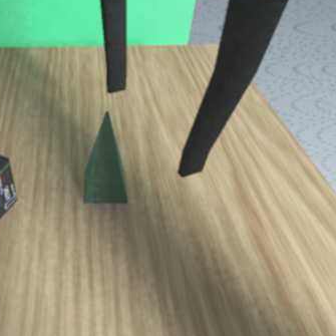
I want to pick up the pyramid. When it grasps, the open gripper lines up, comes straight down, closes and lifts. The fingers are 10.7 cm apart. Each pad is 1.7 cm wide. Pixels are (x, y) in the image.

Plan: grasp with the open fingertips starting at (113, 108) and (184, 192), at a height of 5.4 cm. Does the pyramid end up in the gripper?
No
